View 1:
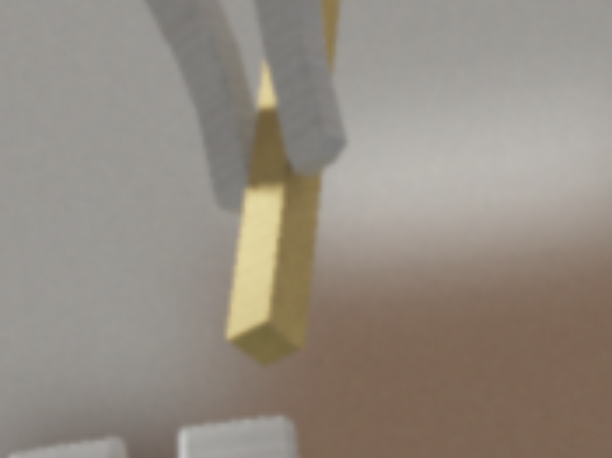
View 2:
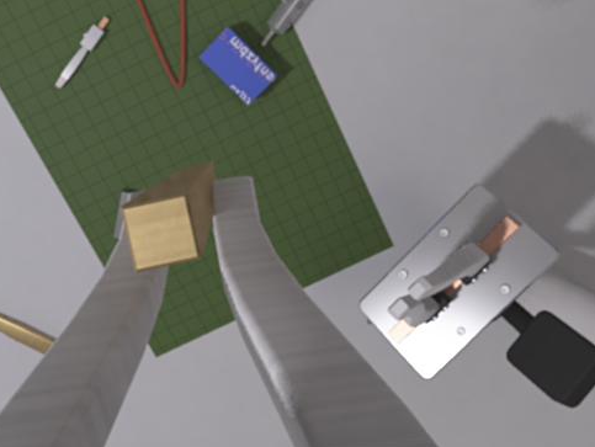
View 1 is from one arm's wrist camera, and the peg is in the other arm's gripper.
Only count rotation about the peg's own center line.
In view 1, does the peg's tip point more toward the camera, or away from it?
toward
